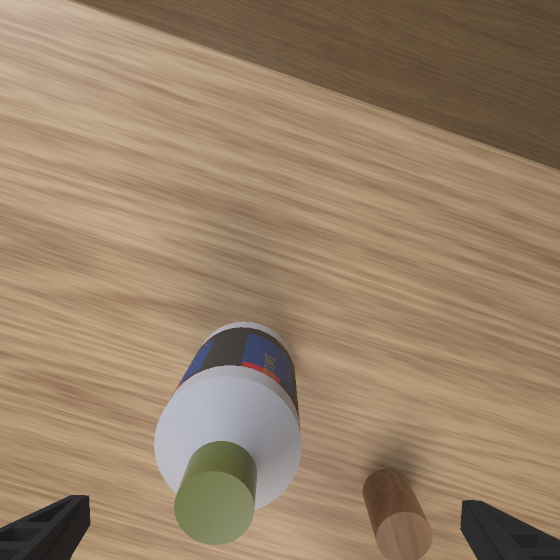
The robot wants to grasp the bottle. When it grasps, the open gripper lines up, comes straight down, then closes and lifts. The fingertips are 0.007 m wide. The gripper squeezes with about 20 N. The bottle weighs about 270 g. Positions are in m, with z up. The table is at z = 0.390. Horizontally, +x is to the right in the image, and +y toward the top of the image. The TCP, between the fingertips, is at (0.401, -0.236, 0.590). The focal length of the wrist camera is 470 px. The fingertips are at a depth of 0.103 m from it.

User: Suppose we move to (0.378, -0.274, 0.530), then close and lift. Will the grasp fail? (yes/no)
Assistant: no

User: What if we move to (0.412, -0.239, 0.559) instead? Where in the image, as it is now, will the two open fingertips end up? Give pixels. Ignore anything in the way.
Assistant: (170, 452) and (456, 455)

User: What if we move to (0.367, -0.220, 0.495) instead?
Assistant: (97, 330) and (293, 332)

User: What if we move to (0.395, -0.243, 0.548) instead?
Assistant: (125, 446) and (387, 450)
